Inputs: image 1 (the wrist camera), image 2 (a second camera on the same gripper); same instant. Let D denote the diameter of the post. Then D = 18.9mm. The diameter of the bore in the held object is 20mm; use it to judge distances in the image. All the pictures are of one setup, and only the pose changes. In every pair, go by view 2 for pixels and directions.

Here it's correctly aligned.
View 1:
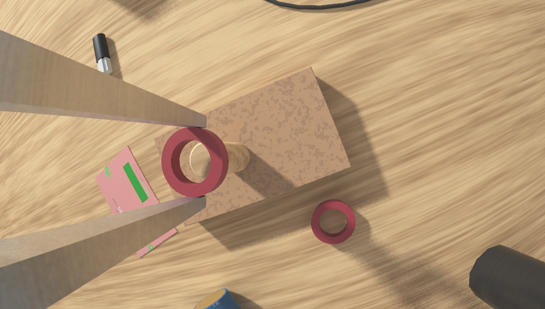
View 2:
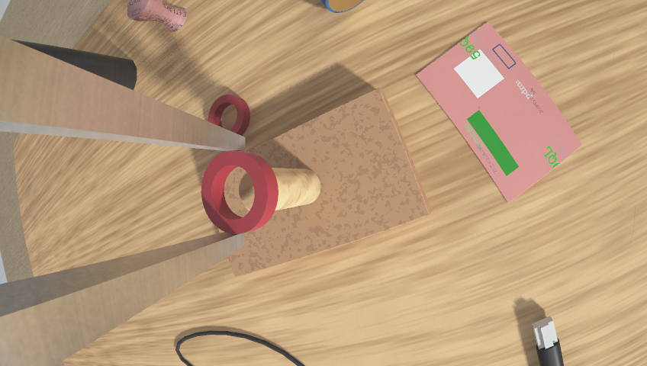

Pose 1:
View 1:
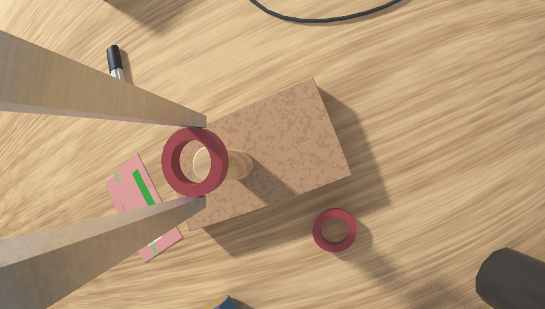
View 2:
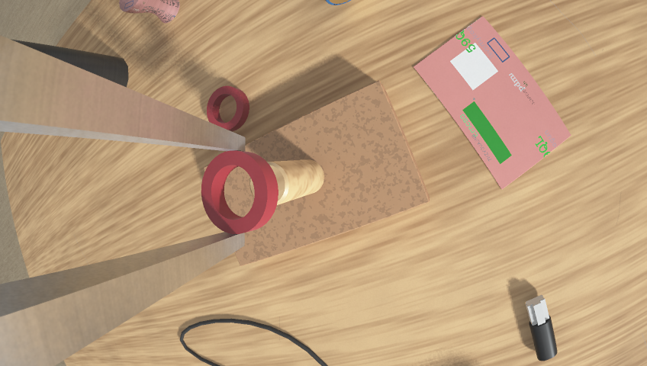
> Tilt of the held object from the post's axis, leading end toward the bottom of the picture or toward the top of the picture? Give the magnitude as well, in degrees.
4° down

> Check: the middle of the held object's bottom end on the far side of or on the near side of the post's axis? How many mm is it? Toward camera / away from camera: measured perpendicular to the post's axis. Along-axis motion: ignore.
2.7 mm to the far side

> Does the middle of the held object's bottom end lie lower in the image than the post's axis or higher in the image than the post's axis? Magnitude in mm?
0.9 mm lower

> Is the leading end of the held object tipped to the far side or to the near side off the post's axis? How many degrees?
2° to the near side

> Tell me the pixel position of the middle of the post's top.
(267, 184)

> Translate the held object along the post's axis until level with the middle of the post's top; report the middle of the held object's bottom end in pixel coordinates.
(262, 187)

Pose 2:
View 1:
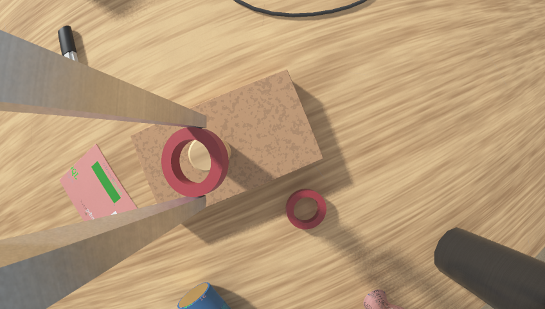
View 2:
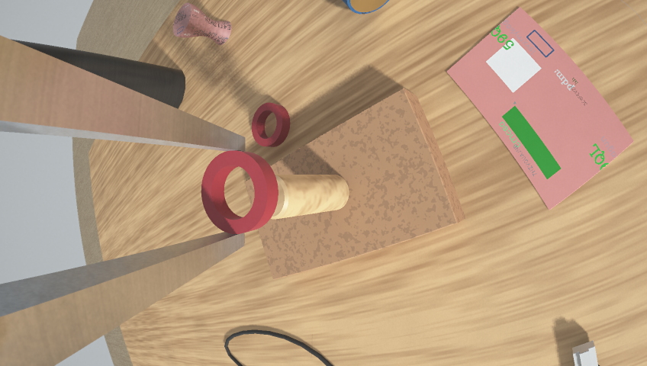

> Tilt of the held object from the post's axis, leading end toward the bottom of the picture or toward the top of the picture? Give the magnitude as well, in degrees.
1° up

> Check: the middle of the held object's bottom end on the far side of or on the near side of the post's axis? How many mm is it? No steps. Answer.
1.2 mm to the near side

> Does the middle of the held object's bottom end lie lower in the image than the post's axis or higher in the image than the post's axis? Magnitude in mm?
2.8 mm higher

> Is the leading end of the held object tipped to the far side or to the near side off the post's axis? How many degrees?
15° to the far side

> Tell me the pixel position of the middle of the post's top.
(270, 197)

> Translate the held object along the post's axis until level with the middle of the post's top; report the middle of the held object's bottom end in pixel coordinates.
(271, 190)

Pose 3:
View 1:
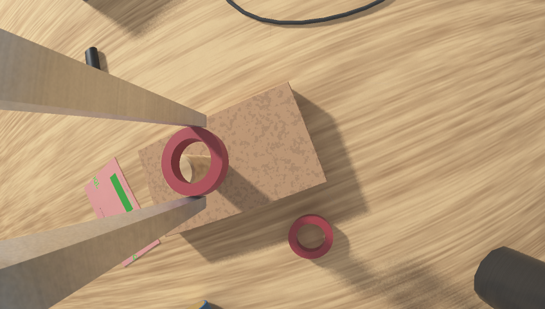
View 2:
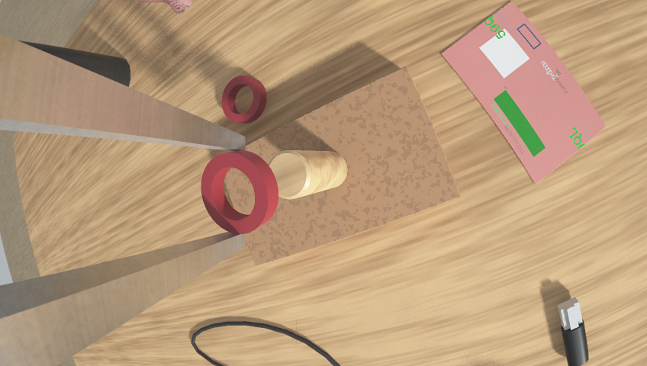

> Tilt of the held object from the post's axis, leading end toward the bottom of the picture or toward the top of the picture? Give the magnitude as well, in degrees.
7° up

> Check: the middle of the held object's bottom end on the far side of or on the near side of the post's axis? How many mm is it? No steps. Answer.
15.6 mm to the far side

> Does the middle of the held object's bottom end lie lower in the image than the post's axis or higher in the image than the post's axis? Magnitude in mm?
3.1 mm lower

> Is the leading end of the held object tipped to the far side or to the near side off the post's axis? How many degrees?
1° to the near side

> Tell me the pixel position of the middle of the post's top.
(286, 175)

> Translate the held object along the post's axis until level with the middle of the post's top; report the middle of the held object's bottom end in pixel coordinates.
(254, 188)
